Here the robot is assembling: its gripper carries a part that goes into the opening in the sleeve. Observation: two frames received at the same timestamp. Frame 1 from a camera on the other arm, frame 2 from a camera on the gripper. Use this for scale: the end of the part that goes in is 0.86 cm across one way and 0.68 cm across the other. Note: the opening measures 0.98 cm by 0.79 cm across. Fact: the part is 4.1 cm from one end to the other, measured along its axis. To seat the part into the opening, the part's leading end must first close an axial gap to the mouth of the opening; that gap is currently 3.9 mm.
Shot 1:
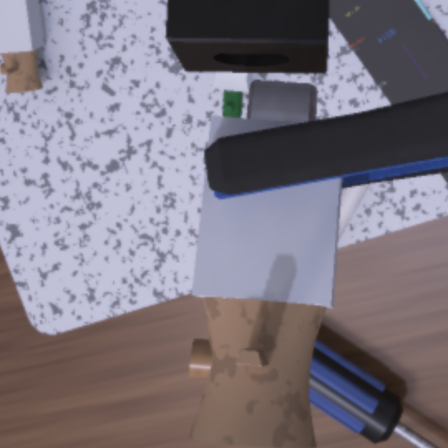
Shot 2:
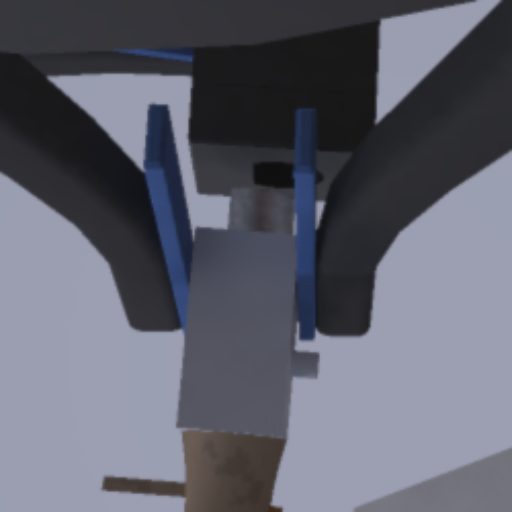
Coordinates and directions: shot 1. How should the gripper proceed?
Swing the part's back end 4 degrees right, pivoting on its tip. Roll it 2 degrees clockwise, as seen from its back end. Move the part 4.2 mm left and 2.6 mm away from the camera. Then push it straight in.
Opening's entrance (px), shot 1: (251, 58)
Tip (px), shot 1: (284, 85)
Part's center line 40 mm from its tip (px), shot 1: (253, 431)
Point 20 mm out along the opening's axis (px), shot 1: (246, 218)
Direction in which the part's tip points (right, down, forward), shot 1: [0.08, -0.94, 0.32]
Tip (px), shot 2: (256, 196)
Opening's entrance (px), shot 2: (280, 175)
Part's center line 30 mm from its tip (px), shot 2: (230, 475)
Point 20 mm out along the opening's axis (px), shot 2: (270, 352)
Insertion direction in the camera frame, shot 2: [0.04, -0.98, 0.17]
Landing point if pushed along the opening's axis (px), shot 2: (258, 162)
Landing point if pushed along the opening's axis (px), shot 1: (284, 55)
